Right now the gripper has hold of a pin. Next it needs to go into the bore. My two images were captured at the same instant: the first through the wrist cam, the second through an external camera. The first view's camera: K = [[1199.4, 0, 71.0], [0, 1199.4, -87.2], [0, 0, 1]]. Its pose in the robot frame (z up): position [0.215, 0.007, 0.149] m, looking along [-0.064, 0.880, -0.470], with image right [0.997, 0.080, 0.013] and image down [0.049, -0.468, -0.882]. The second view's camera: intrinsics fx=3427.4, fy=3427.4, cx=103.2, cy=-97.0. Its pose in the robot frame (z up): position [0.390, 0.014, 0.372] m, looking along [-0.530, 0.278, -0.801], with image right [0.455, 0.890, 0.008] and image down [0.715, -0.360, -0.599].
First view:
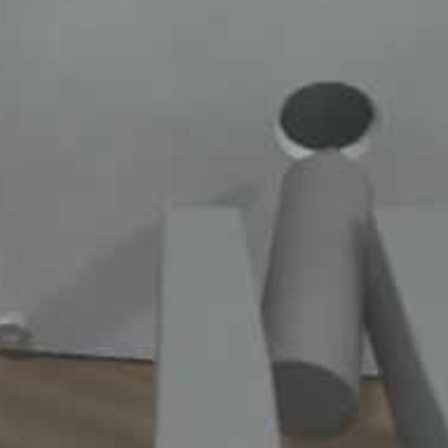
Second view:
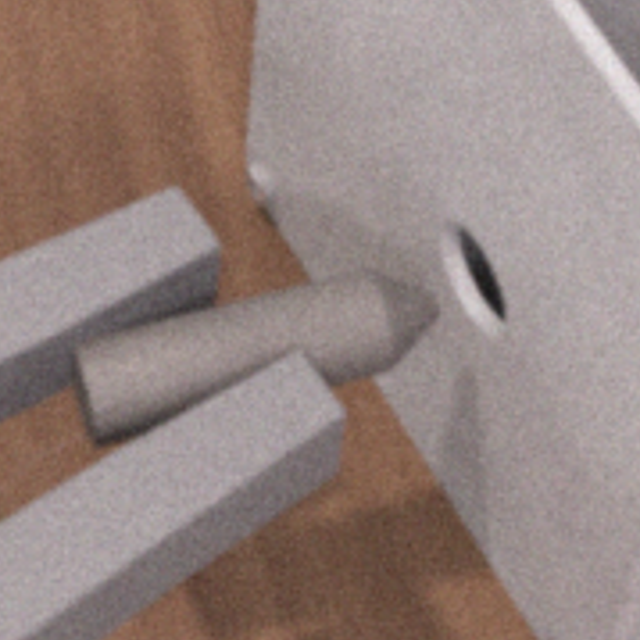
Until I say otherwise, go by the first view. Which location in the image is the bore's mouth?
[327, 124]
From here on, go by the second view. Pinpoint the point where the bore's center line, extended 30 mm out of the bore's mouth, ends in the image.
[230, 388]
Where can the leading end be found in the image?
[436, 304]
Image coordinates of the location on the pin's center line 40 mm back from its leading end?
[83, 396]
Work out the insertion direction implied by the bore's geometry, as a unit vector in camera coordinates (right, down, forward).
[0.89, -0.36, 0.28]
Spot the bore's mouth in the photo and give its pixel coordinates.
[472, 278]
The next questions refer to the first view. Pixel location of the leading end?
[332, 155]
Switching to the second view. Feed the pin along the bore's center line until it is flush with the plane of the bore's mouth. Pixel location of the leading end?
[473, 288]
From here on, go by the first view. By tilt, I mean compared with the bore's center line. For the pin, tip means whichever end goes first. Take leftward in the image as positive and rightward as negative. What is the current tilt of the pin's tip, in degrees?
-10°
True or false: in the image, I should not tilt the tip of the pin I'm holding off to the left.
False
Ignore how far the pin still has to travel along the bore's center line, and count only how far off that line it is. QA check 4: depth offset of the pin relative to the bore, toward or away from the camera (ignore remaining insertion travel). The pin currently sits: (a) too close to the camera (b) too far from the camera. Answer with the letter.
b
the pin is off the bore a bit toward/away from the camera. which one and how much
away, 1.6 mm
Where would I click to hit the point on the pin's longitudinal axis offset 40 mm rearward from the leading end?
[301, 399]
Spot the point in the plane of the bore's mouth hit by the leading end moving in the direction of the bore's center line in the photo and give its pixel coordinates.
[328, 133]
